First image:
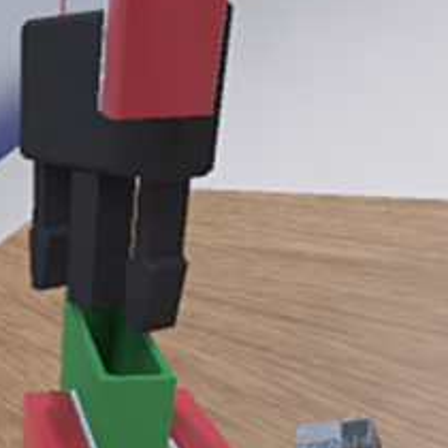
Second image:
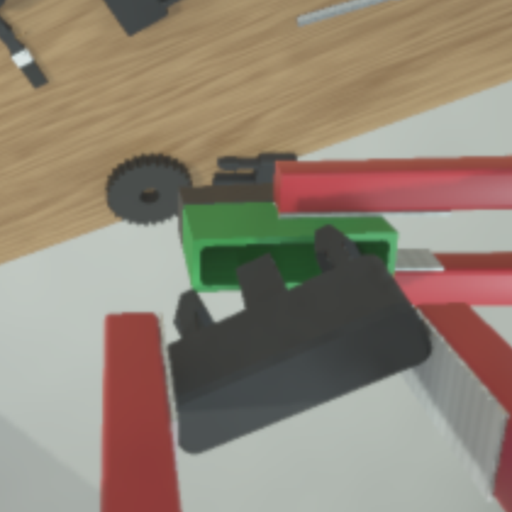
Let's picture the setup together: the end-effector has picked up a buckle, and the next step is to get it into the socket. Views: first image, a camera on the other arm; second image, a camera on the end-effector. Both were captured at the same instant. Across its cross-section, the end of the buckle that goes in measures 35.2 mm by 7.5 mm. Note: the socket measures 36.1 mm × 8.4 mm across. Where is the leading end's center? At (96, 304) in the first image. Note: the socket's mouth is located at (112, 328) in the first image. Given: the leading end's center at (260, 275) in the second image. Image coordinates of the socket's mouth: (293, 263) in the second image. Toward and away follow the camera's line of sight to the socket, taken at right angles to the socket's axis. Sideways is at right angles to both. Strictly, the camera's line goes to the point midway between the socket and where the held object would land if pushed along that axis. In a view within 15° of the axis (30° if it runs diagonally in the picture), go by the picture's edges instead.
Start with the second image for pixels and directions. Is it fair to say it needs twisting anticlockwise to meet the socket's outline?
No
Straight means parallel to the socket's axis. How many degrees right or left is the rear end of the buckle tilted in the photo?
3° left.
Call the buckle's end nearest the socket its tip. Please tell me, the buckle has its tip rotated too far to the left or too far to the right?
Too far to the right.
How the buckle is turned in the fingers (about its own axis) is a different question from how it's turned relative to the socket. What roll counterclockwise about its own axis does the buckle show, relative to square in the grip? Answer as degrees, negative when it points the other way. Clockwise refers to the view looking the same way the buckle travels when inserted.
27
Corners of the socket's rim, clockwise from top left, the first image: (72, 292), (117, 290), (165, 375), (106, 376)
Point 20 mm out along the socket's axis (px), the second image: (316, 302)
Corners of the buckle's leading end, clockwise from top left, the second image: (178, 294), (330, 222), (346, 255), (195, 325)
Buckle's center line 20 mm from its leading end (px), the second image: (272, 316)
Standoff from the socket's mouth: 1.7 mm
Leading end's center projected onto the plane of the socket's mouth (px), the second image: (259, 272)
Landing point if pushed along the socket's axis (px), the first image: (95, 314)
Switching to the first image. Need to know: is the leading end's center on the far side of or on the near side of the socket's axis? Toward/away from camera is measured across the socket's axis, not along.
Far side
